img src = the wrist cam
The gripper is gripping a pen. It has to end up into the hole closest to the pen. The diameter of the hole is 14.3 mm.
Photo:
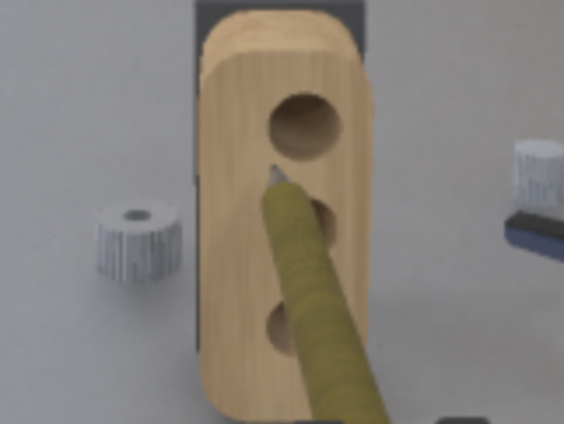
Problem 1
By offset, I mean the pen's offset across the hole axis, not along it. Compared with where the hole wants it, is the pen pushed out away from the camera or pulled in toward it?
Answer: Pushed out

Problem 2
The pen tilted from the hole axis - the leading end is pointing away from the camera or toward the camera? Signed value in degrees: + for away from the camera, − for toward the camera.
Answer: +1
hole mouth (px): [304, 128]
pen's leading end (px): [273, 166]
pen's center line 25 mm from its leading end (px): [289, 217]
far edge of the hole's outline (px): [309, 162]
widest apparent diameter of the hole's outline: 74 px
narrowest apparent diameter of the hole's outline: 69 px
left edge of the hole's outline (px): [267, 133]
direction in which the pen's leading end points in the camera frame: [-0.07, -0.22, 0.97]
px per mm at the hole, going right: 5.2
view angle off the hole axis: 20°
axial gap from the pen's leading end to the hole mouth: 10.2 mm
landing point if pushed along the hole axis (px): [271, 146]
